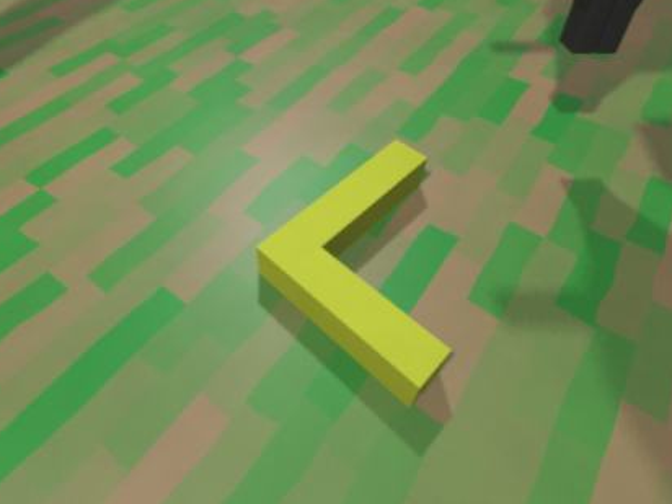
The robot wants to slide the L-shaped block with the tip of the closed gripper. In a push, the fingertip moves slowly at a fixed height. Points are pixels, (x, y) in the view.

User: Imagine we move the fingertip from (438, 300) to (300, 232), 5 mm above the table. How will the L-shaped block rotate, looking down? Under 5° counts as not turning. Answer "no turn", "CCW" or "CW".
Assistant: no turn

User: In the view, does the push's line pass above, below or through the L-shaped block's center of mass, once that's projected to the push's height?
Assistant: Through it

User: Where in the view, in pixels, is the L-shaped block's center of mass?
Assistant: (352, 251)

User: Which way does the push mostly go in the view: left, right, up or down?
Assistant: left
